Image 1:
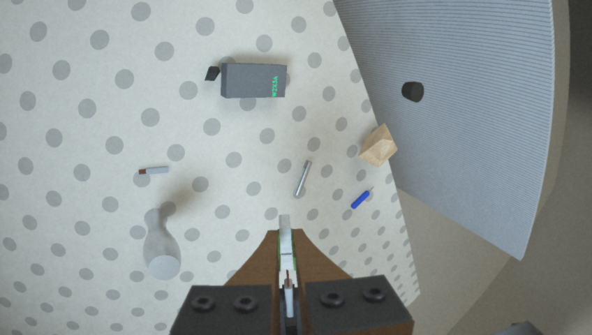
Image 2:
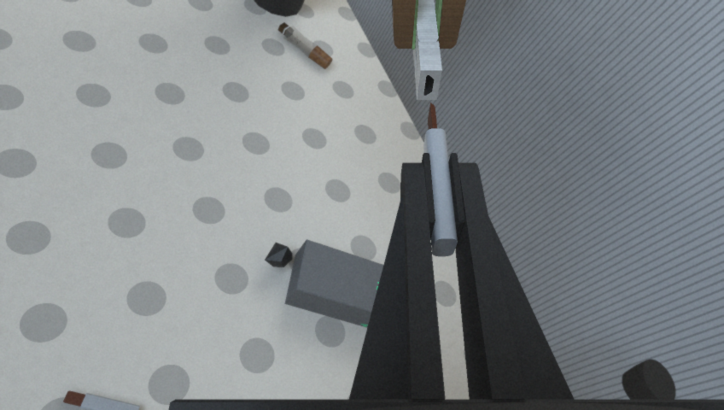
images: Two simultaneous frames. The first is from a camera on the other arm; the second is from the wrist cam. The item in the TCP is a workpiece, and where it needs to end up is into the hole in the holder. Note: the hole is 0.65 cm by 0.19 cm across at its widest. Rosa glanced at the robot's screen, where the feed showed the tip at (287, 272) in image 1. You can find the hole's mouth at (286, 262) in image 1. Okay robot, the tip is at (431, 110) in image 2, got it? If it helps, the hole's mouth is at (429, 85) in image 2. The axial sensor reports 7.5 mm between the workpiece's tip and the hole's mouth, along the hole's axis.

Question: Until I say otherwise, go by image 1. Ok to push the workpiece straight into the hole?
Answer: Yes. It's lined up and straight, so slide it straight in.

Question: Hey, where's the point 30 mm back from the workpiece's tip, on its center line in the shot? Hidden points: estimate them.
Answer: (289, 308)

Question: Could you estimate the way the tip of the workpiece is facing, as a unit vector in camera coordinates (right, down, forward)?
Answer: [-0.02, -0.89, -0.46]

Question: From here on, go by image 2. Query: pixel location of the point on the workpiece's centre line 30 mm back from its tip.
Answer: (442, 228)

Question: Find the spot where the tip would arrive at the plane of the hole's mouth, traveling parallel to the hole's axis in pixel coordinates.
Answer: (429, 85)

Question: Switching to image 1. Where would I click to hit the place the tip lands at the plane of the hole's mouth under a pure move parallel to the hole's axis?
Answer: (286, 262)
